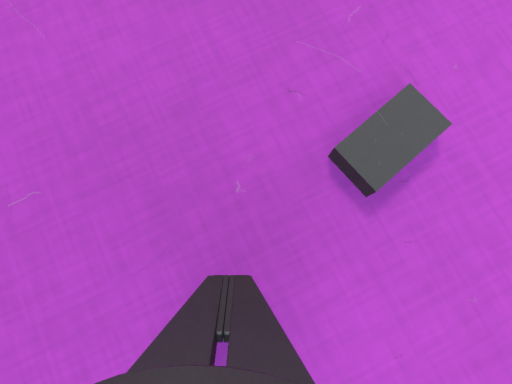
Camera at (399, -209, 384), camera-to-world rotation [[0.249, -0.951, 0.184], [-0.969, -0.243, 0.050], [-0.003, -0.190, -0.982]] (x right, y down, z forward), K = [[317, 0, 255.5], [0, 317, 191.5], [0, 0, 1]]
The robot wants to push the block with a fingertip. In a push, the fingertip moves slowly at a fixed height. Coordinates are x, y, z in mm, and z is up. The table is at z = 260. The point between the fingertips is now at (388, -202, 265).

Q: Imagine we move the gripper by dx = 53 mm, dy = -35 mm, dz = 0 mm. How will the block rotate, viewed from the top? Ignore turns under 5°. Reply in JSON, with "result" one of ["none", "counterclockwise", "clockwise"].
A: {"result": "none"}
